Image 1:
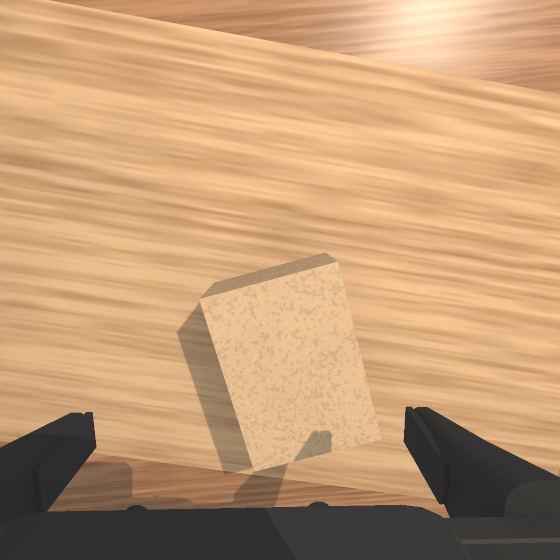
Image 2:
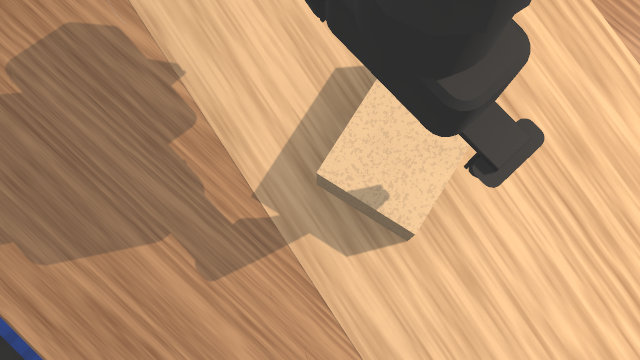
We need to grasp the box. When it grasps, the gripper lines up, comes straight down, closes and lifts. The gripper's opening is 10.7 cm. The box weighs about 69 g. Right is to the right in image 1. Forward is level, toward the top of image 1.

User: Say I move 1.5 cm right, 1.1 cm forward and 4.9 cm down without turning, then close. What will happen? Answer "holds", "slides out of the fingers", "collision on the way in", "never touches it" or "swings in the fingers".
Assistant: never touches it

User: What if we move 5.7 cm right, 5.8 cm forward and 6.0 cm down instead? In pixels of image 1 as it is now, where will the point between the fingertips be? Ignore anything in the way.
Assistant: (374, 244)

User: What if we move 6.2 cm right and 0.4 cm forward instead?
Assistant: (429, 414)

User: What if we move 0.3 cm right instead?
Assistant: (259, 426)

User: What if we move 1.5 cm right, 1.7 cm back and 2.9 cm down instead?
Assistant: (290, 422)

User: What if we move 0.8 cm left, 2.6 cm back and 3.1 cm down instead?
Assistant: (238, 438)

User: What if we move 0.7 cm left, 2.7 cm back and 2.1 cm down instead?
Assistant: (238, 455)

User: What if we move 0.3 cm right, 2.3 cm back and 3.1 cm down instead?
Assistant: (263, 432)

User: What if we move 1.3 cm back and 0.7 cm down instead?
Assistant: (252, 447)
